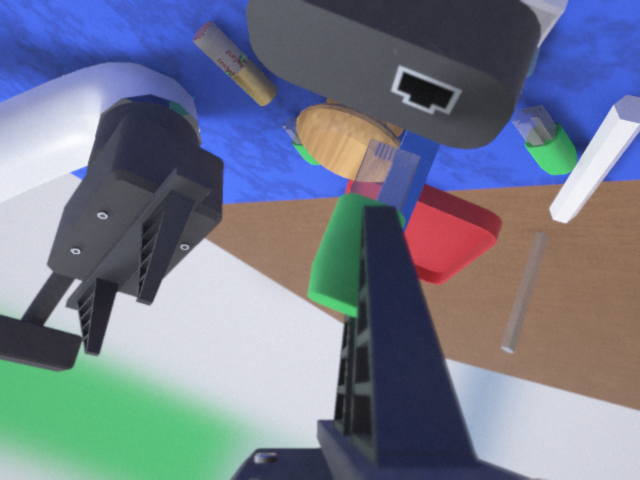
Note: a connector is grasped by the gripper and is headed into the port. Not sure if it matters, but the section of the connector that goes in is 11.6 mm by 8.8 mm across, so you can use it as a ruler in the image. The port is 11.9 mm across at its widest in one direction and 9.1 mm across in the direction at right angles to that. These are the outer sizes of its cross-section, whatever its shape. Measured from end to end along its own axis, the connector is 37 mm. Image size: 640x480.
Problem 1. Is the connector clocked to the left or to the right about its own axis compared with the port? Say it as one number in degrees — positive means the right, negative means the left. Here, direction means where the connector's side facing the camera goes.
0.0
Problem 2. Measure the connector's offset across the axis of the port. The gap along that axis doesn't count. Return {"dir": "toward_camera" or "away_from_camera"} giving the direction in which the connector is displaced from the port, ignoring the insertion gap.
{"dir": "away_from_camera"}
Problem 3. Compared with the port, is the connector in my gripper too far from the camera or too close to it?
It's too far from the camera.
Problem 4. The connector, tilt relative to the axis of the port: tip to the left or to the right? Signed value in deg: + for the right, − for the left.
-2.7
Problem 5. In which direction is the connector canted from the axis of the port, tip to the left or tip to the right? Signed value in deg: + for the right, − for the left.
-2.7
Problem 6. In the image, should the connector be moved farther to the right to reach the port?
Yes
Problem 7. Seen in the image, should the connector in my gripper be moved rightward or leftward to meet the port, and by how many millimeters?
Rightward, 1 mm
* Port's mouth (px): [425, 90]
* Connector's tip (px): [393, 153]
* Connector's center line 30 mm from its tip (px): [348, 273]
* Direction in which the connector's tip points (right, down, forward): [0.36, -0.89, 0.29]
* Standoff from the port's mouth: 13 mm
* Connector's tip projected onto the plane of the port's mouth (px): [413, 108]
